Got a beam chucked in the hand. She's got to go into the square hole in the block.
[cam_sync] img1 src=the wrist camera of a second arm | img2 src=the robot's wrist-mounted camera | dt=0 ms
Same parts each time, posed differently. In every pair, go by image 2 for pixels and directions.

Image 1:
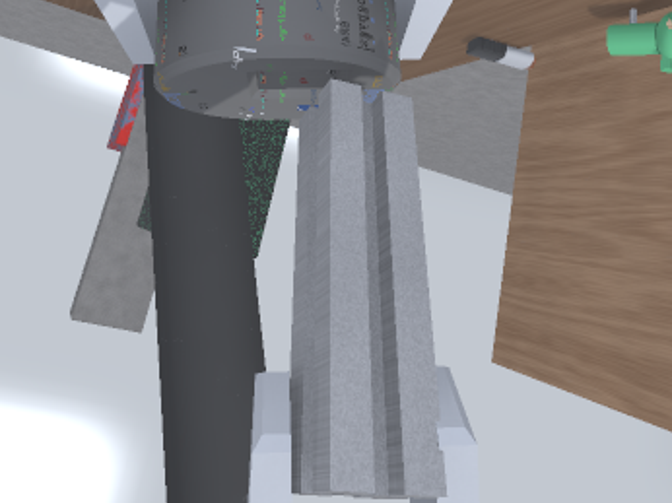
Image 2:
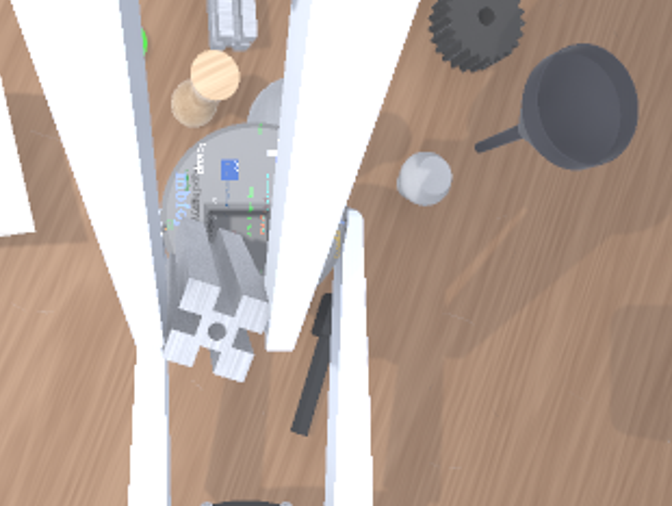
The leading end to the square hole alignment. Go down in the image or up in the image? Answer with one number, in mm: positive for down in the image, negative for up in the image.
-5.4
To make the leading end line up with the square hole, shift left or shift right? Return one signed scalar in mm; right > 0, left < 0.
12.8
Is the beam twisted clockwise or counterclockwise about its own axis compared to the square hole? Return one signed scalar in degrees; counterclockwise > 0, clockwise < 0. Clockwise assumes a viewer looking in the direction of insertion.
-18.8

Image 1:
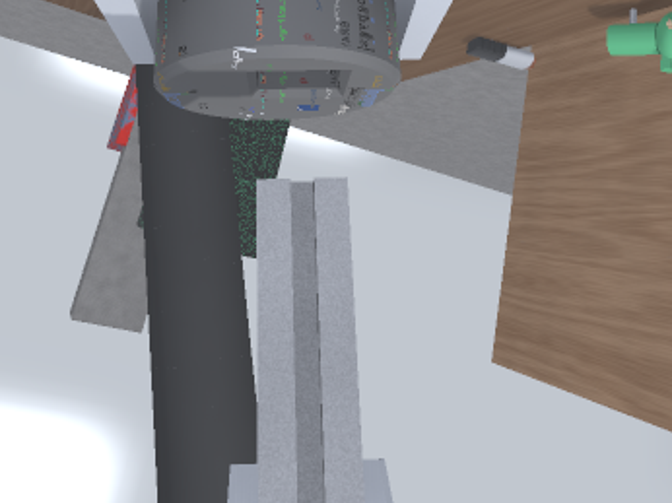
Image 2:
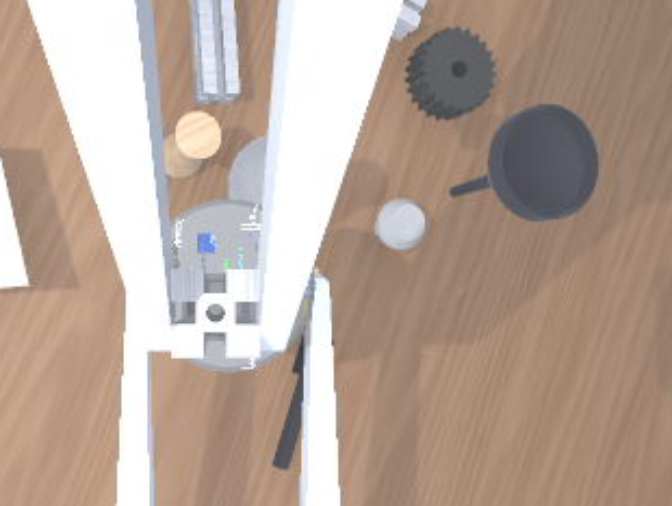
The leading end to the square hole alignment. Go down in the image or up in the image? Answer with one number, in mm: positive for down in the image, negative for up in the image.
0.0
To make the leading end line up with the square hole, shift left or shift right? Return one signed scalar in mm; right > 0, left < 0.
0.0
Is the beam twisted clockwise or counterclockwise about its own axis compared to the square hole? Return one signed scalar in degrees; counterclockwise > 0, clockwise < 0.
0.0

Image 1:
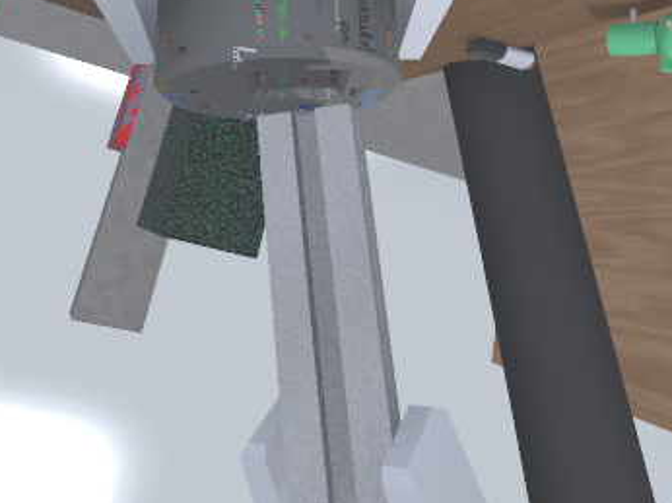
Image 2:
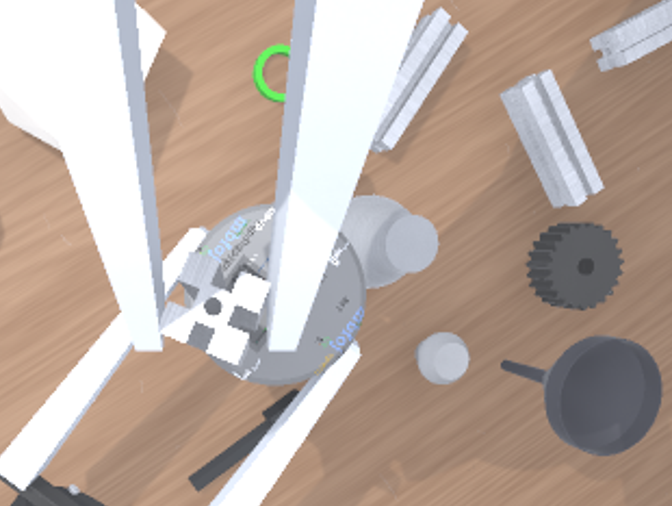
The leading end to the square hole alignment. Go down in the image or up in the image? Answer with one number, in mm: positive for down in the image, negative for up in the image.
-7.8
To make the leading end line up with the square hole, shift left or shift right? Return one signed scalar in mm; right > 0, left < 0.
8.9
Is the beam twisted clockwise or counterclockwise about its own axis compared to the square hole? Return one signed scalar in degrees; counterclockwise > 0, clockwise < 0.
13.9

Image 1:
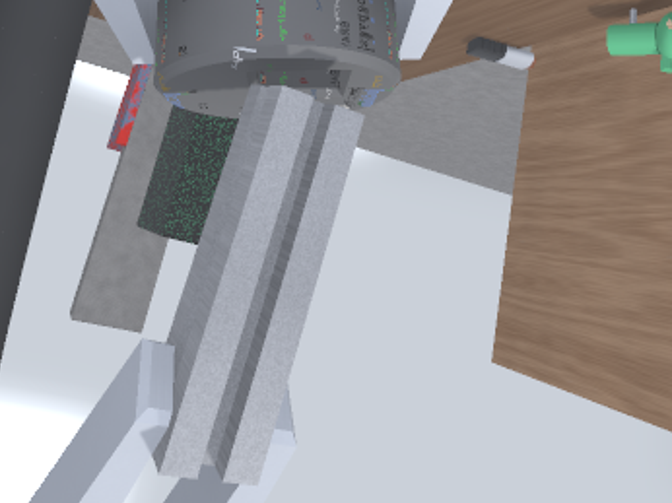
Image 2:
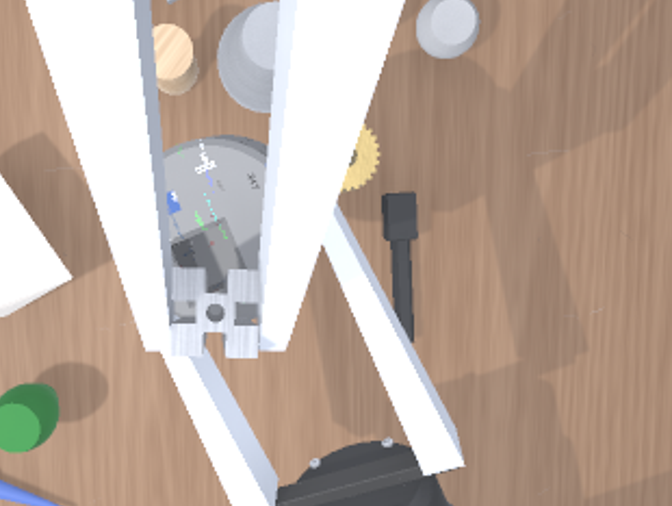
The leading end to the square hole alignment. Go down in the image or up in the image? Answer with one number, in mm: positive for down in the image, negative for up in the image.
-13.2
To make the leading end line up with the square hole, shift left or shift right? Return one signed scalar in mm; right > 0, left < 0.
-4.8
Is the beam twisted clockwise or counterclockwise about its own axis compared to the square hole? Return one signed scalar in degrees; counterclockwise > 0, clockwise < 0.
-24.2

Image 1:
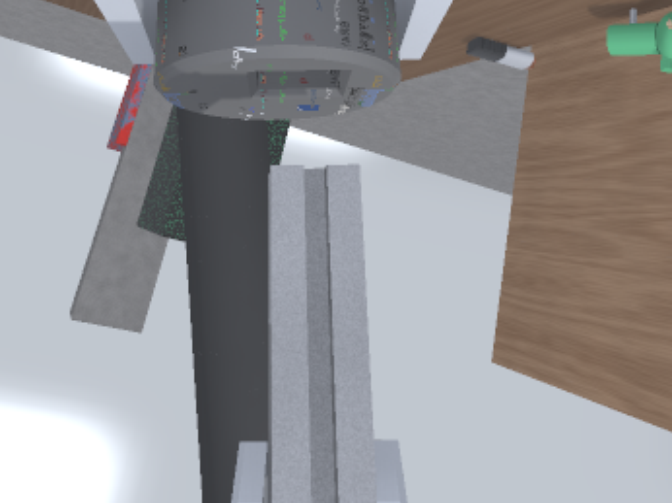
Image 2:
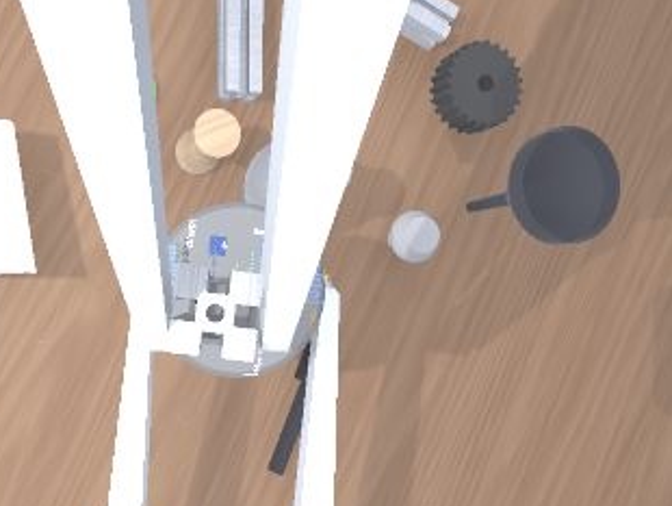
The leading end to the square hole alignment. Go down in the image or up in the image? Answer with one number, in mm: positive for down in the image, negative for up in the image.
1.5
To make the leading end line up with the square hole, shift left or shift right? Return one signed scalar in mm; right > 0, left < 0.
2.5
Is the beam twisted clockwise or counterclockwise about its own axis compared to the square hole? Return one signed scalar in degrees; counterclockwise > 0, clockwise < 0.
-2.8
